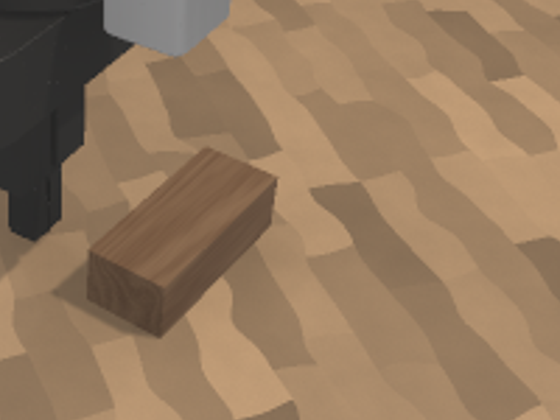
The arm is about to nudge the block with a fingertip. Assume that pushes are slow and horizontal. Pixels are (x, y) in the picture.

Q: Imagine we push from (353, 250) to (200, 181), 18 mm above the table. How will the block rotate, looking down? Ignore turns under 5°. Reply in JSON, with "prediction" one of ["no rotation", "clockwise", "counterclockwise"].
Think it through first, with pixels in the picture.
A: In the picture, it goes mostly left.
The center of mass is at (184, 237). Projected to the push's height, it's at (185, 225).
The push's line passes above the center of mass.
Pushing left, above the center of mass, turns it counterclockwise.
Answer: {"prediction": "counterclockwise"}
